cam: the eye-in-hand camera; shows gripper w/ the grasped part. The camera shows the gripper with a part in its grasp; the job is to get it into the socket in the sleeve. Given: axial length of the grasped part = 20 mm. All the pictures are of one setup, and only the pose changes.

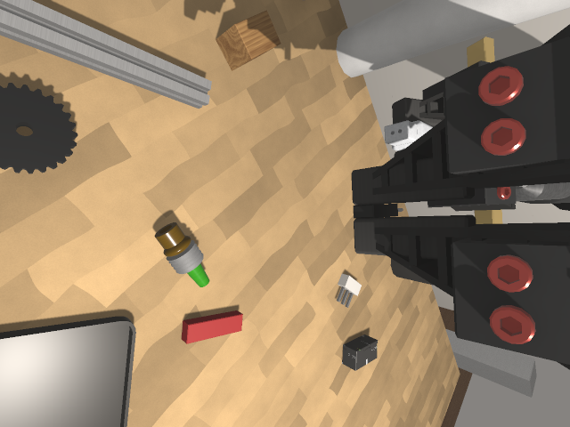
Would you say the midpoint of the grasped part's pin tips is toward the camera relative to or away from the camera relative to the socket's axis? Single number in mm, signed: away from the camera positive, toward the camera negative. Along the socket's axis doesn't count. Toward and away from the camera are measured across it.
-11
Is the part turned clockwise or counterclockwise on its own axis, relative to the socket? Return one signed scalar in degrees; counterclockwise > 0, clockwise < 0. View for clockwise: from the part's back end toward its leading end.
0
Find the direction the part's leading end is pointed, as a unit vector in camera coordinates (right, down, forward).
[0.71, -0.03, 0.70]
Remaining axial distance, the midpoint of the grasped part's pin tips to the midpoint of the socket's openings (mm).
9 mm

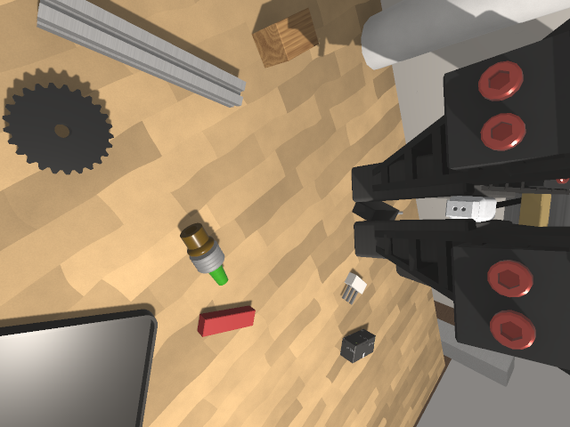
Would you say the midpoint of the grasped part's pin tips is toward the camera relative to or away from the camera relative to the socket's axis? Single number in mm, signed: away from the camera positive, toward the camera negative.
+10
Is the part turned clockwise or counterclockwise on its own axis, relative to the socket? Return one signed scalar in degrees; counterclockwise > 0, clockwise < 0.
-22
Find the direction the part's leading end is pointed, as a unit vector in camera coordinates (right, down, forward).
[0.72, -0.01, 0.70]
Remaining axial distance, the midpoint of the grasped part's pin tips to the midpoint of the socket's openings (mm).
25 mm

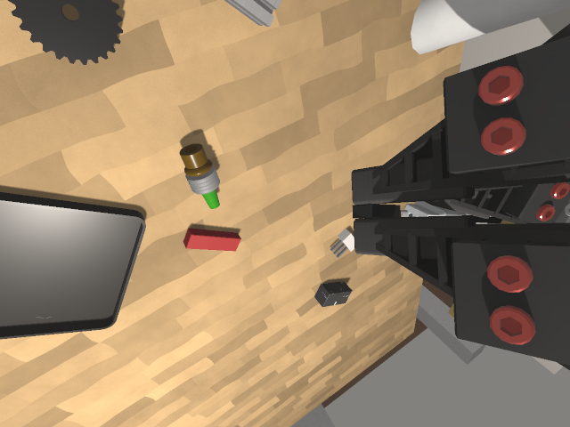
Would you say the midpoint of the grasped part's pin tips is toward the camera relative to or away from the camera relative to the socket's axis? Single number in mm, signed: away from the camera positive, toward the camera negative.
-1
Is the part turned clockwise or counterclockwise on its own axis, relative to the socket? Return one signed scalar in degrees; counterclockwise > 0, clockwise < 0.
+28
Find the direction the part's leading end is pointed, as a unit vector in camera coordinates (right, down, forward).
[0.78, 0.01, 0.63]
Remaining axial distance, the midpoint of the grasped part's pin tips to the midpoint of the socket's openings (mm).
8 mm

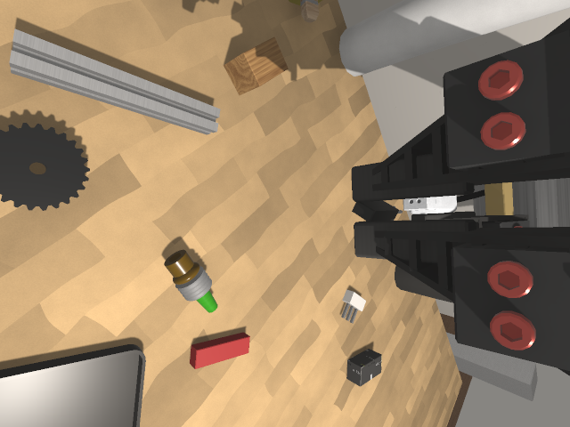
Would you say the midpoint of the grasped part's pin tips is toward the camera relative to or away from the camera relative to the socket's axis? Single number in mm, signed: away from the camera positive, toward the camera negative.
0
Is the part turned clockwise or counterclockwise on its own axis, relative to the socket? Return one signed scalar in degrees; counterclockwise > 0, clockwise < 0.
-32
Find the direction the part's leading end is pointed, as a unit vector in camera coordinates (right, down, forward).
[0.71, -0.03, 0.70]
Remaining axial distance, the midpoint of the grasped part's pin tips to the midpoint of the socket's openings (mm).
14 mm

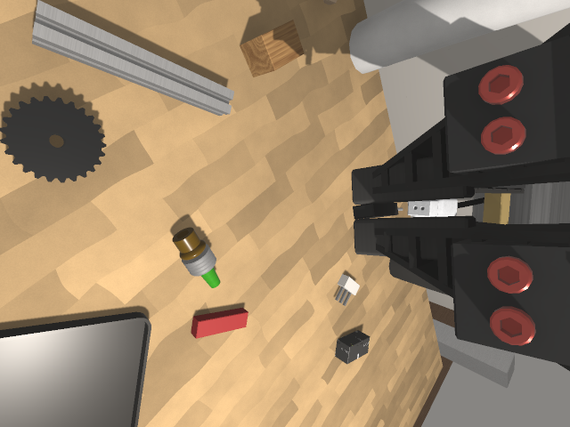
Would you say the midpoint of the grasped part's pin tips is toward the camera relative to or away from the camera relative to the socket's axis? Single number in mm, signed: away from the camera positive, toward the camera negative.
-3
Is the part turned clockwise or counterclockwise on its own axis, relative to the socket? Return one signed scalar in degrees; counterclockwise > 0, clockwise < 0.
+11
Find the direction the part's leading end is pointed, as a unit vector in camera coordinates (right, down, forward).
[0.71, -0.03, 0.70]
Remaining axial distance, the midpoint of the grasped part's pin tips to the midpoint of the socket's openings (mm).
24 mm
